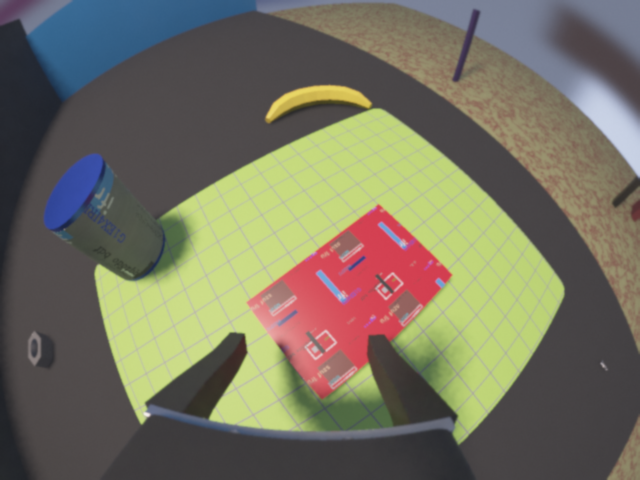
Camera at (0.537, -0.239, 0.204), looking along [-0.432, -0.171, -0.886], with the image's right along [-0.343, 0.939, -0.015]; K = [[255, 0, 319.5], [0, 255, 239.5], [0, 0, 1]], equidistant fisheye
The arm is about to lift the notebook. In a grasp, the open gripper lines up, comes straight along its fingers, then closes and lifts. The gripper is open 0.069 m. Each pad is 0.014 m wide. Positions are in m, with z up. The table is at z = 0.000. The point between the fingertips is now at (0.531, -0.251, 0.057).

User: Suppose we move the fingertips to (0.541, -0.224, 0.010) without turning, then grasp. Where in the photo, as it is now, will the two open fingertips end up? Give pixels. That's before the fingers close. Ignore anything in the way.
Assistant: (293, 374) and (387, 372)

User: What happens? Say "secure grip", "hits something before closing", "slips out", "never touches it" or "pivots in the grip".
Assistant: slips out

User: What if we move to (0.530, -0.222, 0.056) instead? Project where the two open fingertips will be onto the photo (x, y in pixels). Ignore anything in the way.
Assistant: (293, 361) and (413, 356)

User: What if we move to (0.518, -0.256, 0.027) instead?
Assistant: (260, 327) and (359, 328)

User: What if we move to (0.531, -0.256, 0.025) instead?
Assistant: (253, 344) and (352, 346)

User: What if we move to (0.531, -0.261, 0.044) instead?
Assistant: (239, 339) and (348, 342)
